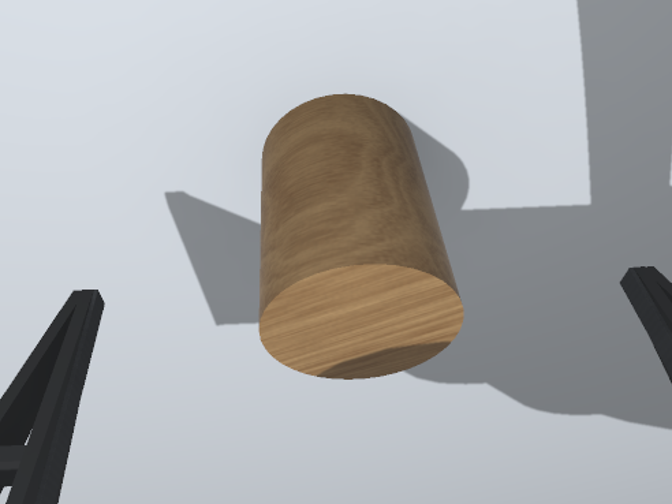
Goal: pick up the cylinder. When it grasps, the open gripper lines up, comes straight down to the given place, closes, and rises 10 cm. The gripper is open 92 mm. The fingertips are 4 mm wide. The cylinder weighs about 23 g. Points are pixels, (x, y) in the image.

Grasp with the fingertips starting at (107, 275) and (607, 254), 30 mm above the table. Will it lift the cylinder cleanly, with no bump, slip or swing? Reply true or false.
true
